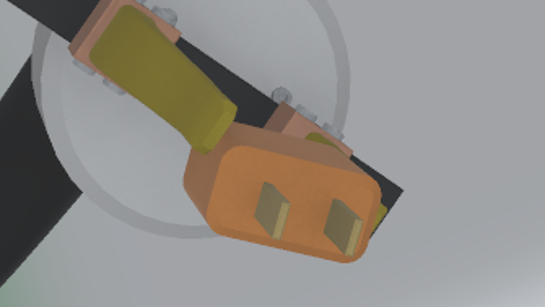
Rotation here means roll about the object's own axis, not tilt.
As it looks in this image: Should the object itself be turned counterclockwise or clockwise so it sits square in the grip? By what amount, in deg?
clockwise, 20°

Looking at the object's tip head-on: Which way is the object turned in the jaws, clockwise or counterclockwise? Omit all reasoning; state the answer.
counterclockwise

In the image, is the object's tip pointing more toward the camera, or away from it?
toward
